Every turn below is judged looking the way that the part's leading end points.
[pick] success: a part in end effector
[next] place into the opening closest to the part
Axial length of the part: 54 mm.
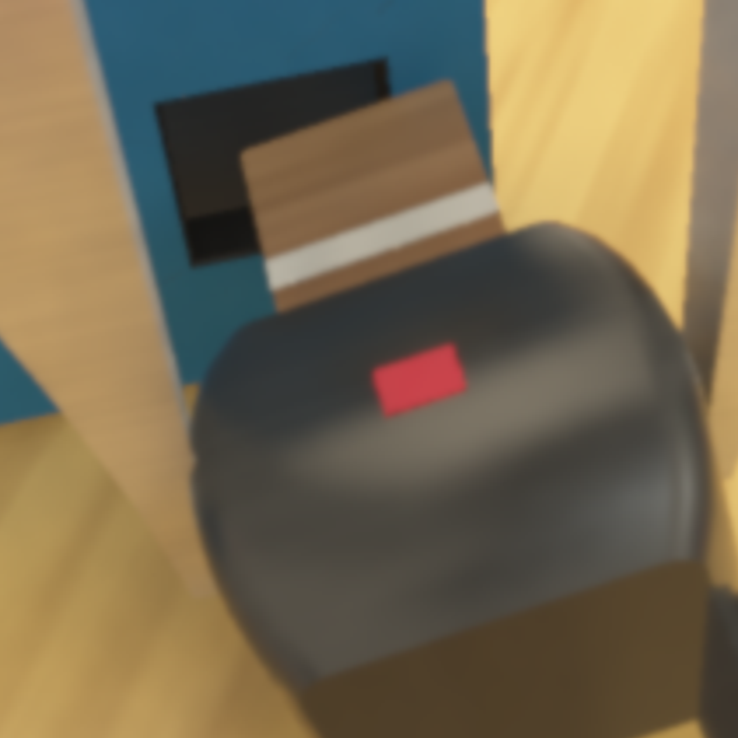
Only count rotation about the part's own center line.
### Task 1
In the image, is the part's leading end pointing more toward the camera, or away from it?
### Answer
away

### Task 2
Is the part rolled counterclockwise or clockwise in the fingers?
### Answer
counterclockwise

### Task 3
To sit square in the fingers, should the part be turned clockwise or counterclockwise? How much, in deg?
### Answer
clockwise, 11 degrees
